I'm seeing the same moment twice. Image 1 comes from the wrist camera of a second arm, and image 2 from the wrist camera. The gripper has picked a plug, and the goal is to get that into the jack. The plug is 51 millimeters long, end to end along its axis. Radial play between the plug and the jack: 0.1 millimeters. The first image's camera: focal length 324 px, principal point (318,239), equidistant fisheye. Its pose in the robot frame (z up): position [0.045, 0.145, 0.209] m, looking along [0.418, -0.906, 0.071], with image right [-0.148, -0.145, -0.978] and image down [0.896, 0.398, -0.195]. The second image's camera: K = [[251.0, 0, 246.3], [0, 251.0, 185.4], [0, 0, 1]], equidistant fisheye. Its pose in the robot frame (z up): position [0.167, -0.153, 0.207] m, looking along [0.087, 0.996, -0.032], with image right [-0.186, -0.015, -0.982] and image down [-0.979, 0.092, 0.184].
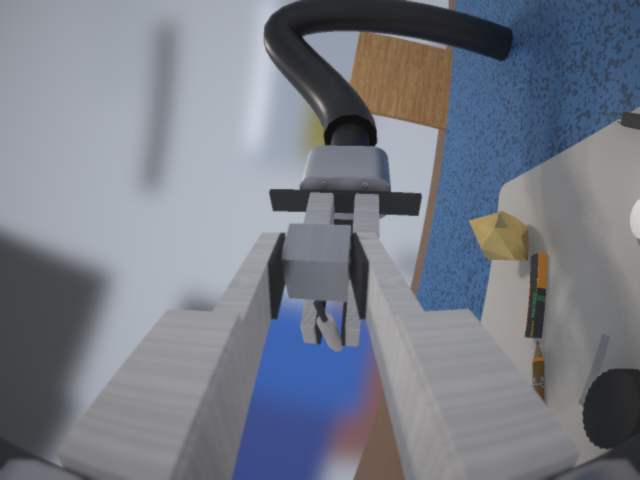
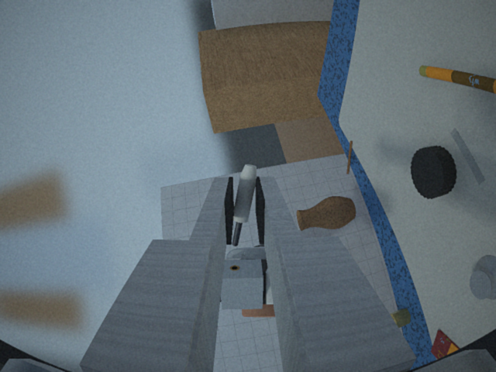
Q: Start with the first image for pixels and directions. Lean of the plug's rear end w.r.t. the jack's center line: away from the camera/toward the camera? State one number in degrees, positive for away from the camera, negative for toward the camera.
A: -4.3
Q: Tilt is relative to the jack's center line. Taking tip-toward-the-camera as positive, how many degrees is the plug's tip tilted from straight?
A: -4.3 degrees
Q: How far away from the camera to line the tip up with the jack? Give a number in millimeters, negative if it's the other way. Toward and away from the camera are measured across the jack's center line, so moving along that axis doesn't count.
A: -0.6
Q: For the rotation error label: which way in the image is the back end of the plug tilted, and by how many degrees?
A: Right, 11.2°
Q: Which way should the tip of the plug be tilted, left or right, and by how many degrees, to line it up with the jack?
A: Right, 11.2 degrees
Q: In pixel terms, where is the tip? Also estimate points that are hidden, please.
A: (316,301)
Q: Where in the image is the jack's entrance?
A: (312,282)
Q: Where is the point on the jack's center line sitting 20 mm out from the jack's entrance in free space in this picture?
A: (315,305)
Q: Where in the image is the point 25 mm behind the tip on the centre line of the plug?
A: (327,326)
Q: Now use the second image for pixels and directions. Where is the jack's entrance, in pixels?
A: (234,267)
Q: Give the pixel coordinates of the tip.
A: (234,245)
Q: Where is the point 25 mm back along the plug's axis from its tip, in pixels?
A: (242,208)
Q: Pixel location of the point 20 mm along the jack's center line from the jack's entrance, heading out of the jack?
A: (233,242)
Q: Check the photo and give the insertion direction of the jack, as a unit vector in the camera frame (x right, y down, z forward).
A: [0.01, 0.96, 0.28]
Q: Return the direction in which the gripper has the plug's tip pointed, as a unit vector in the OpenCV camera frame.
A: [-0.19, 0.95, 0.24]
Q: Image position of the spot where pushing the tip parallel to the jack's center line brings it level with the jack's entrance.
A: (235,268)
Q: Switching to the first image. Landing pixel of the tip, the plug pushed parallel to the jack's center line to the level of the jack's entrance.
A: (313,281)
